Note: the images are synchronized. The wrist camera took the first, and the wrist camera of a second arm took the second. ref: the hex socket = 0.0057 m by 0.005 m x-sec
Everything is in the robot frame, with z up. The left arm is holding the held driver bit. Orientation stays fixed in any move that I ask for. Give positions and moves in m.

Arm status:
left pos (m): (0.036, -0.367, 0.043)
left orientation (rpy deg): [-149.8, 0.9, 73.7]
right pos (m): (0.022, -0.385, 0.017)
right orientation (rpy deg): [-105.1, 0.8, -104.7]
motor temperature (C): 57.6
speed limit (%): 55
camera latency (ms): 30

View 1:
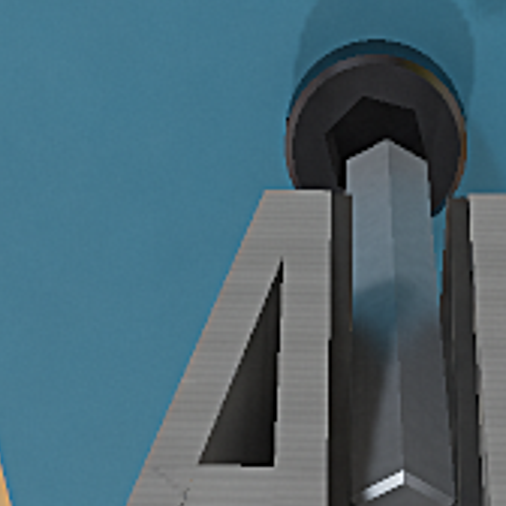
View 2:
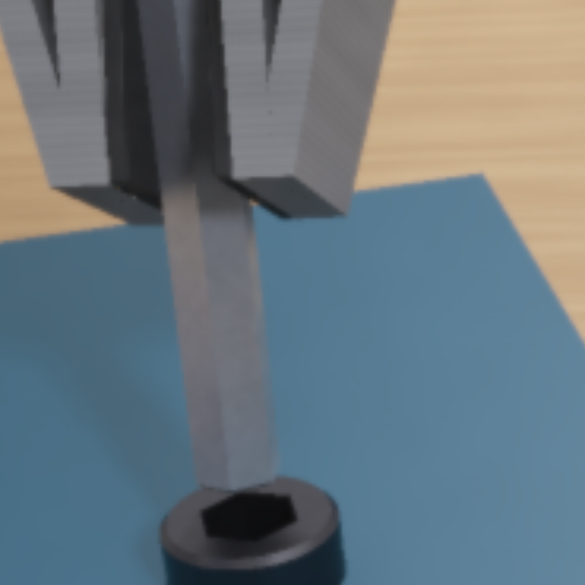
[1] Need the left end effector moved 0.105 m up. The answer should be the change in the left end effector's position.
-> (0.000, 0.000, 0.105)

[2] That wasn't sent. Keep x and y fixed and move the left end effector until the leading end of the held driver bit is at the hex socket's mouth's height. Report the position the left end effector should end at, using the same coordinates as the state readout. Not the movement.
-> (0.036, -0.367, 0.042)
